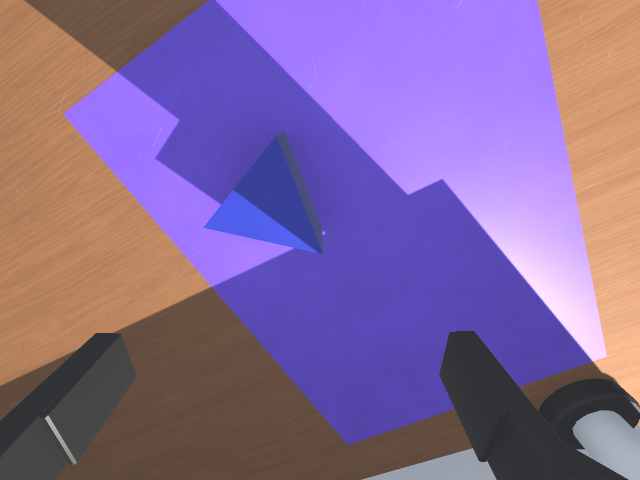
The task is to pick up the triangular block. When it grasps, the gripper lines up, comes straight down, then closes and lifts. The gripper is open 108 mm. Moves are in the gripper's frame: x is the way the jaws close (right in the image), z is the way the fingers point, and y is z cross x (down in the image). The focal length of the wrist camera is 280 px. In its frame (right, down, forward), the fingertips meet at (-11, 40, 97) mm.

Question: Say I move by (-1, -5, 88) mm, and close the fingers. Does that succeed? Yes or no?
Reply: No
